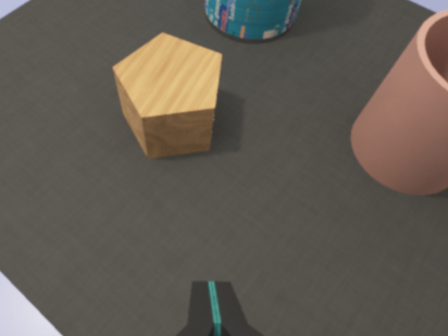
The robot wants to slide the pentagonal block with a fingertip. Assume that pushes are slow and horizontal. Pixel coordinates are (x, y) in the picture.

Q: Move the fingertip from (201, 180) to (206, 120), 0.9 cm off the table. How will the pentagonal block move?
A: It slides, and turns counterclockwise by about 25° (seen from above).
